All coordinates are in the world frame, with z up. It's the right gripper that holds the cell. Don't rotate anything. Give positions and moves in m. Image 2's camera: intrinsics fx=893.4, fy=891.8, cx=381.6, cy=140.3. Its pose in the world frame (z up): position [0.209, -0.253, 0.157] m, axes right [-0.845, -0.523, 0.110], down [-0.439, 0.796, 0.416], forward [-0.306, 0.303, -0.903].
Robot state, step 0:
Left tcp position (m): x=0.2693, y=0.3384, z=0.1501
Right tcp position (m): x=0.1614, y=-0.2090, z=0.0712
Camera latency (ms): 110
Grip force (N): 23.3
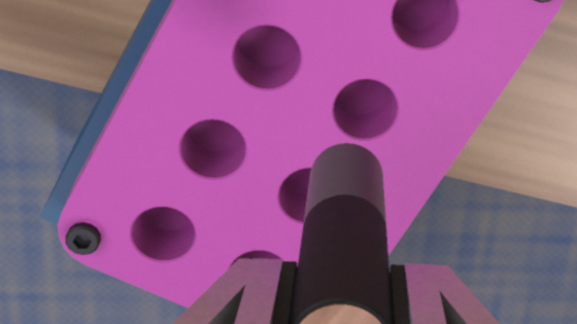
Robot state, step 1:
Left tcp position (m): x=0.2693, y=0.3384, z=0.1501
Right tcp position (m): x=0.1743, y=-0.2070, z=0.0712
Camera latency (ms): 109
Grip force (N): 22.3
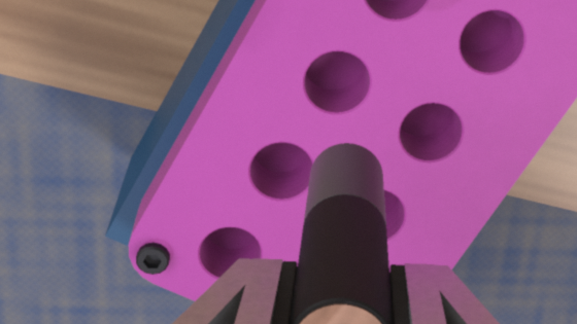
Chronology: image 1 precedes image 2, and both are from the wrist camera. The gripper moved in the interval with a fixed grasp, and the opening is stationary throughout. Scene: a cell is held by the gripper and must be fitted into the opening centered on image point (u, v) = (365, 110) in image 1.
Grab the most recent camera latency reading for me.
109 ms

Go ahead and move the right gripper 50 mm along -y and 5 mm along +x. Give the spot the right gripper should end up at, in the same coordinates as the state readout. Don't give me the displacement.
x=0.1793, y=-0.2570, z=0.0712
